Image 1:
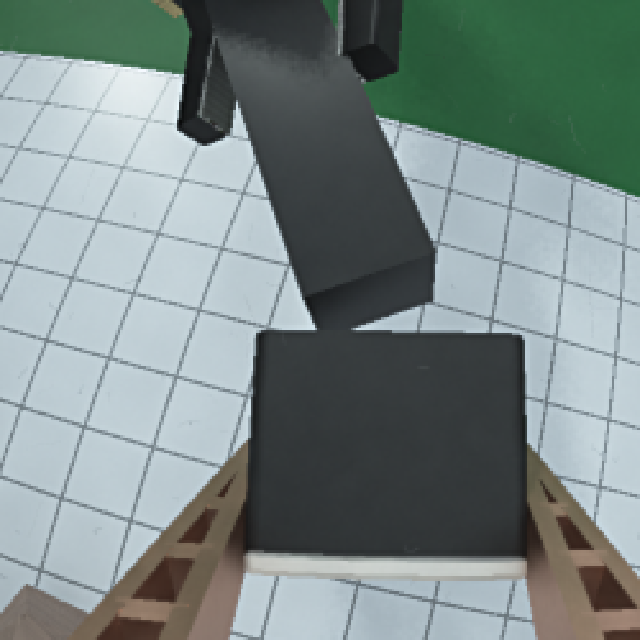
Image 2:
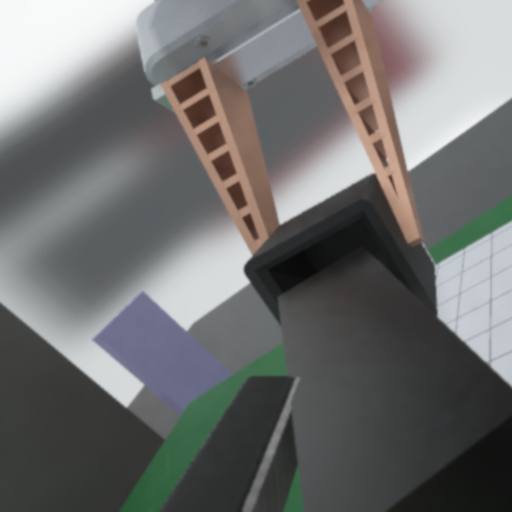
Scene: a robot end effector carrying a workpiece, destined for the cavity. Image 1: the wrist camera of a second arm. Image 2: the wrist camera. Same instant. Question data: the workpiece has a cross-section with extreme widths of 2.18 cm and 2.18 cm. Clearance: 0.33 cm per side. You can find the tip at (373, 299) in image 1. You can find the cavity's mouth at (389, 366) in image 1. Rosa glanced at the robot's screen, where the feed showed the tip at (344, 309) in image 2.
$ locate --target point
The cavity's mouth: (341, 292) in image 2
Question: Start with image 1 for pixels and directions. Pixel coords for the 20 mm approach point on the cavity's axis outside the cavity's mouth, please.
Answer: (390, 253)
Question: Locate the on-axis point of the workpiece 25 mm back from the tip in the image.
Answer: (328, 180)
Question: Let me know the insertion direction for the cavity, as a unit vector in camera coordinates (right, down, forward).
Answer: [-0.03, 0.97, -0.23]
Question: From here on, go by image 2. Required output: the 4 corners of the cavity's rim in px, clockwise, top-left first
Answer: (264, 272), (360, 220), (417, 311), (324, 359)
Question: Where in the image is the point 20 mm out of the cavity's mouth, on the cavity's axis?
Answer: (327, 333)
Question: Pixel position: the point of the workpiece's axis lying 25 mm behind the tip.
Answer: (365, 350)
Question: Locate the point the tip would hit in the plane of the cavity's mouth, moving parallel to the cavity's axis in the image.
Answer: (351, 288)
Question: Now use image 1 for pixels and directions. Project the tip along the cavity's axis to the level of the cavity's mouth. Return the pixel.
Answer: (372, 366)
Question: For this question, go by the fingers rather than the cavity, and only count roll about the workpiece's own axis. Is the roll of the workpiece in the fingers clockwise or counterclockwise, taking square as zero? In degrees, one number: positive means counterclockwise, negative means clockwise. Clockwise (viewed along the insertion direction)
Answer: 29
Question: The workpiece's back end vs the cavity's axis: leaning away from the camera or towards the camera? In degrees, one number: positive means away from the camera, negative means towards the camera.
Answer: 1
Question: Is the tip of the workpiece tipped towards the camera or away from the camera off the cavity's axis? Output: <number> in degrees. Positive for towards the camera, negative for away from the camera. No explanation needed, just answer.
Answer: 1
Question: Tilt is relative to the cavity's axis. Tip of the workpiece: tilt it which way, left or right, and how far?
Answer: 20° to the left
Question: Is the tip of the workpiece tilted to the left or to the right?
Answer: The tip is tilted to the right.
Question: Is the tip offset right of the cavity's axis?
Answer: No
